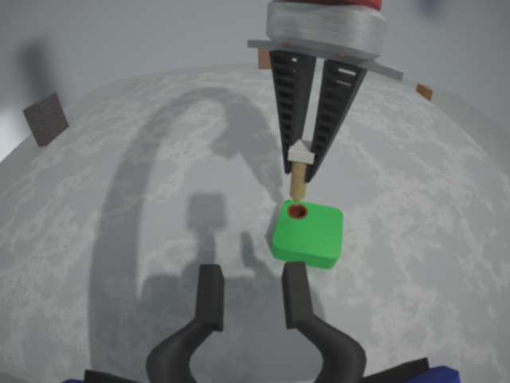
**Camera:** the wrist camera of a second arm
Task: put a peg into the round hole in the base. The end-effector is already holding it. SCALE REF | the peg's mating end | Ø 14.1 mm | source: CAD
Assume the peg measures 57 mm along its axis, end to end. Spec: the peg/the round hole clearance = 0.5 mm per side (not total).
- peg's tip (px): (296, 200)
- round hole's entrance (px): (297, 210)
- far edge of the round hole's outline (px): (298, 205)
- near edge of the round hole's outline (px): (296, 216)
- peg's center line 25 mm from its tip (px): (299, 179)
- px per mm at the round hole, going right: 1.0
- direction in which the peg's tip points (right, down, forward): [0.03, 0.73, 0.68]
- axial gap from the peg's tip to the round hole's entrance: 1.7 cm
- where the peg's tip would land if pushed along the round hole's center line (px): (294, 213)
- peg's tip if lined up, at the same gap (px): (299, 197)
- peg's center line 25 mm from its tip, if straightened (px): (299, 179)
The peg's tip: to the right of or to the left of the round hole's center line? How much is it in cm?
0.3 cm left
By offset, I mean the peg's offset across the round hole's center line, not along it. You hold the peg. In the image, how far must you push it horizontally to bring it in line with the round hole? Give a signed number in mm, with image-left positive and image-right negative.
-3 mm
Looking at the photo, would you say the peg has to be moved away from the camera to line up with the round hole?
Yes
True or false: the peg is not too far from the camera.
True
